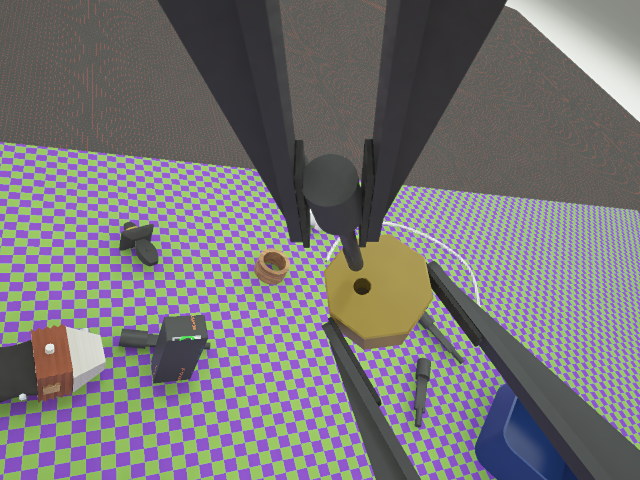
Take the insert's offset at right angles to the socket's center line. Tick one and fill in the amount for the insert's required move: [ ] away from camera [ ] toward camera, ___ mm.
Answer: Toward camera, 7.0 mm
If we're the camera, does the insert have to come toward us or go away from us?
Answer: toward us
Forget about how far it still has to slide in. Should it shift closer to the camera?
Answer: Yes
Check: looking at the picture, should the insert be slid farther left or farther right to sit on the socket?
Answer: Farther right
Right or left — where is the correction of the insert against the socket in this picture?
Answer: Right
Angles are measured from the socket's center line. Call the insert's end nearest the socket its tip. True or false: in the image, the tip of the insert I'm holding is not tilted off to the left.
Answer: True
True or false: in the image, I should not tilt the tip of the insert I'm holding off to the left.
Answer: False
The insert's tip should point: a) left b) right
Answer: a
